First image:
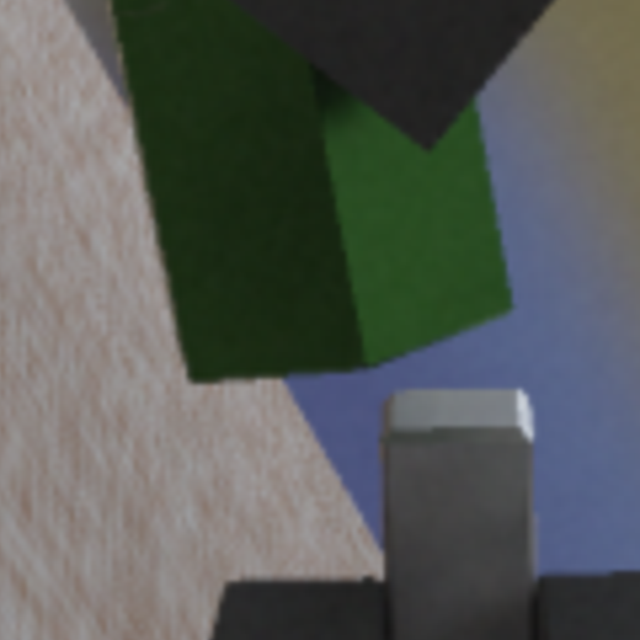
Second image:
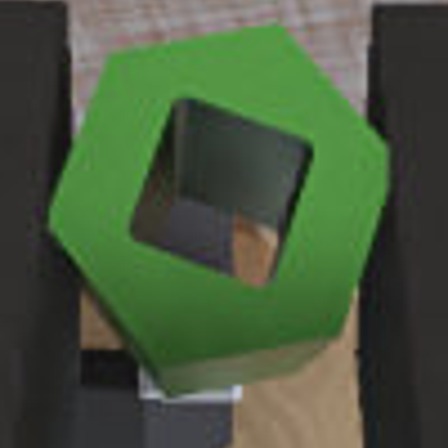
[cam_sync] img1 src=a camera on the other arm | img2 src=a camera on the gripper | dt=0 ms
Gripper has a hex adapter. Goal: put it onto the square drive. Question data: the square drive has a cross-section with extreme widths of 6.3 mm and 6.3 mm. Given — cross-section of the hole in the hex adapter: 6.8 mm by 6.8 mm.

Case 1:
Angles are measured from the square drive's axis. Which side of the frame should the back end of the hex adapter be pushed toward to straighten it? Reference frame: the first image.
Right

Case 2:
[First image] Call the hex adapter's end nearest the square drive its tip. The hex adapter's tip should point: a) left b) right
a

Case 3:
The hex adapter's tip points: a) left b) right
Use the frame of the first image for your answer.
b

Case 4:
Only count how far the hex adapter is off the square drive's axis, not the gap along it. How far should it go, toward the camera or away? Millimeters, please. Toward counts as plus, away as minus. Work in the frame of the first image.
+1 mm

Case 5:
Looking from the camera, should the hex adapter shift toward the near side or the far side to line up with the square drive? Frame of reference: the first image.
Near side

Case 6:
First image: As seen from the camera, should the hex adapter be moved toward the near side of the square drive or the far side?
near

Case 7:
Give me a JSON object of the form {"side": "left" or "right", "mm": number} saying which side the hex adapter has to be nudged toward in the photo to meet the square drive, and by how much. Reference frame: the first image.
{"side": "right", "mm": 5}
